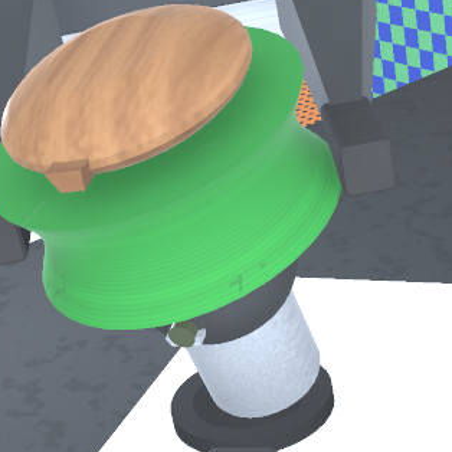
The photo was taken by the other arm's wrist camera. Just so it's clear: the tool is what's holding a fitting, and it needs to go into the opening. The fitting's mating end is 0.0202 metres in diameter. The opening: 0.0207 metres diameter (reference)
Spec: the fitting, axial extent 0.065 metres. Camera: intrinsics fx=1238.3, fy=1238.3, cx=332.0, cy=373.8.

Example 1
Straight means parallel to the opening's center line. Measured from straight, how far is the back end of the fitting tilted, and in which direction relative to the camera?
9°, toward the camera
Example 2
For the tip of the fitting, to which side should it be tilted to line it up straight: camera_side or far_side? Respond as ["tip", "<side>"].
["tip", "camera_side"]
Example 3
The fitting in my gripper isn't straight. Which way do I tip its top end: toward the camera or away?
Away from the camera.
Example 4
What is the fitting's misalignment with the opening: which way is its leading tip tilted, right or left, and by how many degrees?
Right, 12 degrees
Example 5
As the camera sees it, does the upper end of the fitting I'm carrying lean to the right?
No
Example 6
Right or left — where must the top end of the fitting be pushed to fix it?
It must be pushed to the right.
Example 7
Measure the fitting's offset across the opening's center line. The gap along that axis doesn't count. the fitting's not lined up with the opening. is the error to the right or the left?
to the right
